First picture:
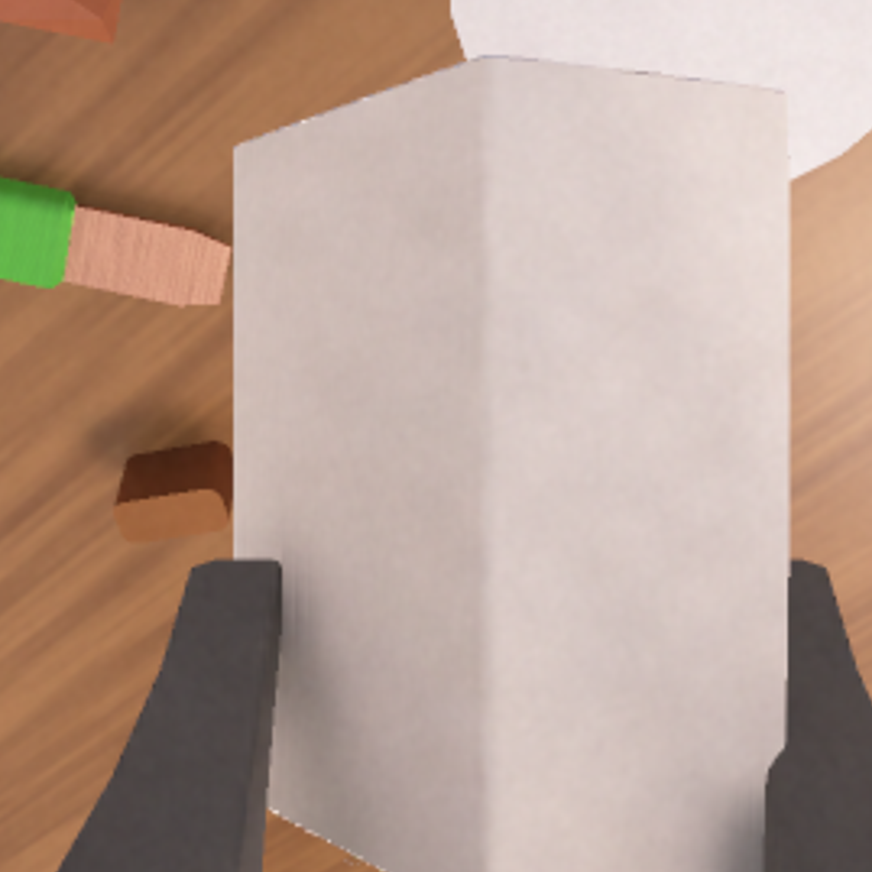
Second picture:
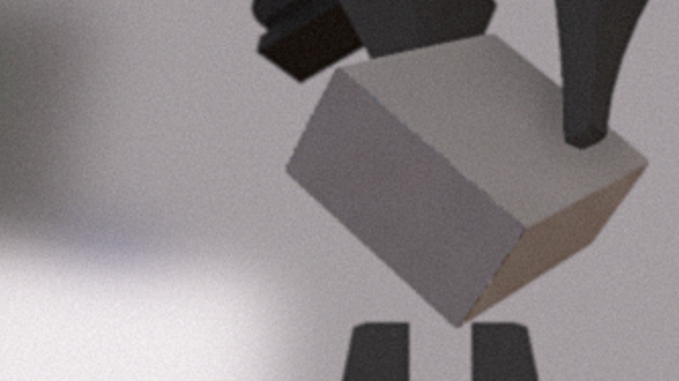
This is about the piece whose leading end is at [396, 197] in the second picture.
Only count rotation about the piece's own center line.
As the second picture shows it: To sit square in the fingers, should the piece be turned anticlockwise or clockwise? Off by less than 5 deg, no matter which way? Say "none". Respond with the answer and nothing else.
Clockwise
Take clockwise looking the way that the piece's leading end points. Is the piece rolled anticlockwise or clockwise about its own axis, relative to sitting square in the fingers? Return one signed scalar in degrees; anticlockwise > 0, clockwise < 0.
-30
